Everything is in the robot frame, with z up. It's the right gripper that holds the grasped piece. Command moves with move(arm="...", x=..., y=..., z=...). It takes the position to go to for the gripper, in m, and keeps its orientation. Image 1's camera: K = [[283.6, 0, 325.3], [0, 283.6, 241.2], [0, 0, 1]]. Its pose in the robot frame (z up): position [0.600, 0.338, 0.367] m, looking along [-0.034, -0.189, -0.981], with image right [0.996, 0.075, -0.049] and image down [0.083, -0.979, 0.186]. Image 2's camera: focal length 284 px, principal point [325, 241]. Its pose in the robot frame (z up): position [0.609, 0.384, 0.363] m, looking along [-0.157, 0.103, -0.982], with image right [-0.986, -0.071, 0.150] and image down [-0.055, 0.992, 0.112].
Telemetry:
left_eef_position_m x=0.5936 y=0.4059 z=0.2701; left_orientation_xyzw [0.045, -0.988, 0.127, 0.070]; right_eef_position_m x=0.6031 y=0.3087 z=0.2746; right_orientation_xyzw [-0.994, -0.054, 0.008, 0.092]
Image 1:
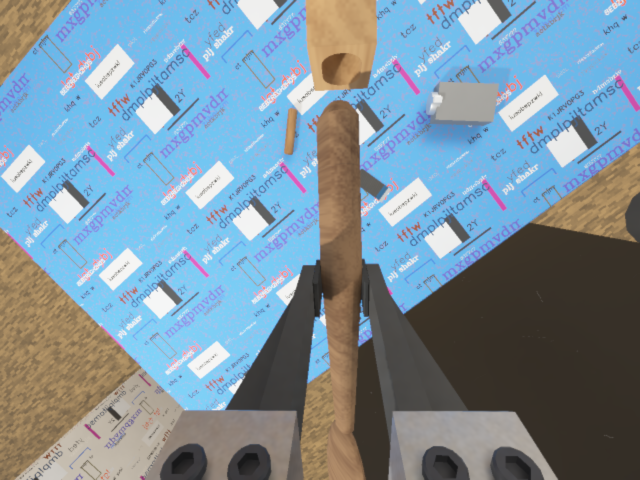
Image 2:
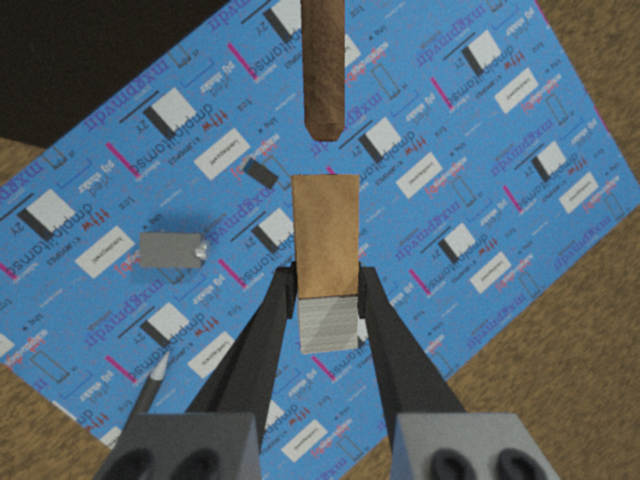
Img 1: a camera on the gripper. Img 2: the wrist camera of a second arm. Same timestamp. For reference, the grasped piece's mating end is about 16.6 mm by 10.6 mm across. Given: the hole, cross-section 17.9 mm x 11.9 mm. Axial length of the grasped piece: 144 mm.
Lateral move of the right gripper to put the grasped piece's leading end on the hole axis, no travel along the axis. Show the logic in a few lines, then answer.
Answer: Now at x=0.6031 y=0.3087 z=0.2746
Move by x=0.0018 y=0.0003 z=0.0009
x: 0.6031 + 0.0018 = 0.6049
y: 0.3087 + 0.0003 = 0.3090
z: 0.2746 + 0.0009 = 0.2755
=> move(arm="right", x=0.6049, y=0.3090, z=0.2755)
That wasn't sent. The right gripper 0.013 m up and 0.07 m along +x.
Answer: move(arm="right", x=0.6731, y=0.3087, z=0.2876)
